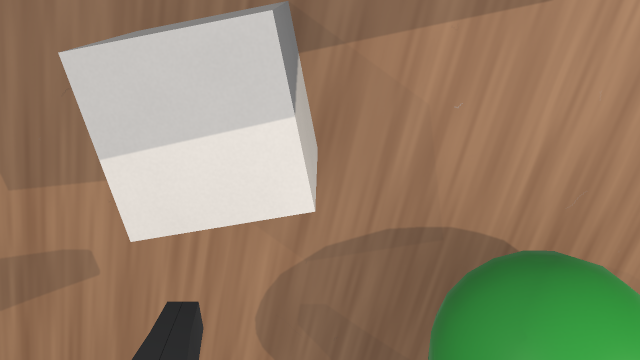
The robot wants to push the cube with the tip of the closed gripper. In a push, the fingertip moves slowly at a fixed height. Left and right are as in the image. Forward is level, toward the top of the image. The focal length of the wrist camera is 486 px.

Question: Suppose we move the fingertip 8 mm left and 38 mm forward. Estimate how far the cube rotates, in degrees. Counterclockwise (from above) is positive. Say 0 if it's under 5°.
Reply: -23

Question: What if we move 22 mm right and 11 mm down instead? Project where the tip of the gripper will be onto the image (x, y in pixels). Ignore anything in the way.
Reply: (273, 286)
